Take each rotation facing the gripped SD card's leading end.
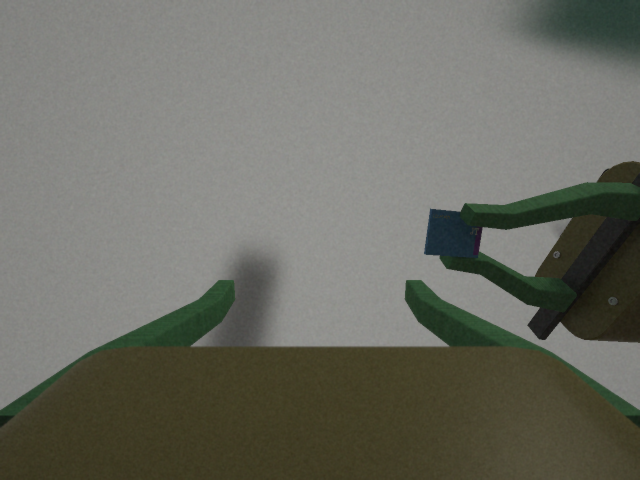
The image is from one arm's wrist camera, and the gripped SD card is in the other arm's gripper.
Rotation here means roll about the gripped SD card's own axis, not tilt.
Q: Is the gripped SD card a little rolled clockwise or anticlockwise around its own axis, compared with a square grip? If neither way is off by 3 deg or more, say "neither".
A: anticlockwise
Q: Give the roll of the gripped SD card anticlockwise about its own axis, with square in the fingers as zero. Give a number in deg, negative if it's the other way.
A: 25
